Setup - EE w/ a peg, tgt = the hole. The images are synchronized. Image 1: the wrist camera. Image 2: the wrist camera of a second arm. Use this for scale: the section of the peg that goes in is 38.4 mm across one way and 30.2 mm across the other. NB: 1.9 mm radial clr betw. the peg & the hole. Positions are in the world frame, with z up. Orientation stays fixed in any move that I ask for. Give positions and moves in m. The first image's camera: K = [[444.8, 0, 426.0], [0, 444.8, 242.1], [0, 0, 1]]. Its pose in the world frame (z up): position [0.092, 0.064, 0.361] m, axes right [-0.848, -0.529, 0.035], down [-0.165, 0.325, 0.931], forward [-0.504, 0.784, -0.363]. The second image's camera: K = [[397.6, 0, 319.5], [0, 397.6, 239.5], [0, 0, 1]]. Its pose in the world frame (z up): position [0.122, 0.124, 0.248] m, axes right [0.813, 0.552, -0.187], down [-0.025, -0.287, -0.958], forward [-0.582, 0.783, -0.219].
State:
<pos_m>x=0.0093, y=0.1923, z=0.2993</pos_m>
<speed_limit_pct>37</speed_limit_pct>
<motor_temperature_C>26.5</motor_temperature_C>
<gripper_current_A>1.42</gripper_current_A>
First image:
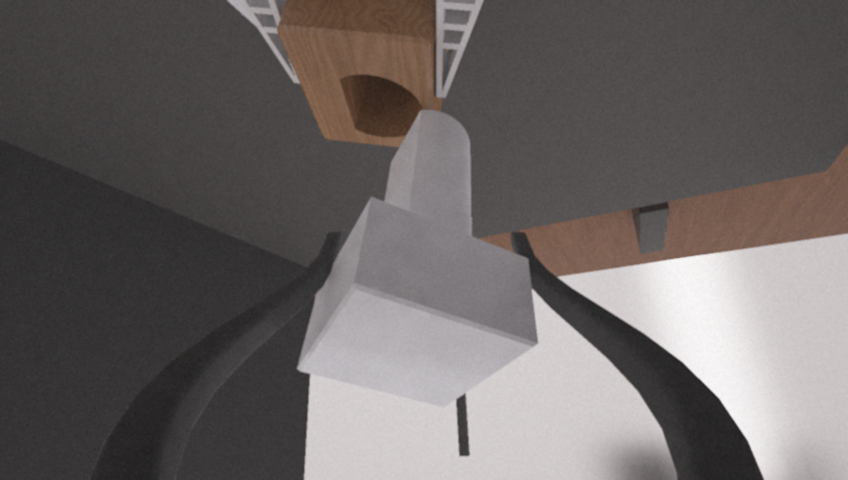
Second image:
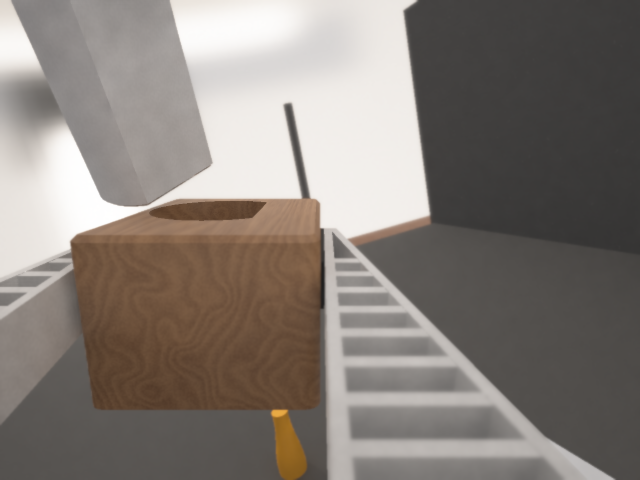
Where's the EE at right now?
x=0.0093, y=0.1923, z=0.2993
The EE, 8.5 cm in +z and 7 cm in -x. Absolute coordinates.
x=-0.0607, y=0.1923, z=0.3843
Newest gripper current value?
1.42 A
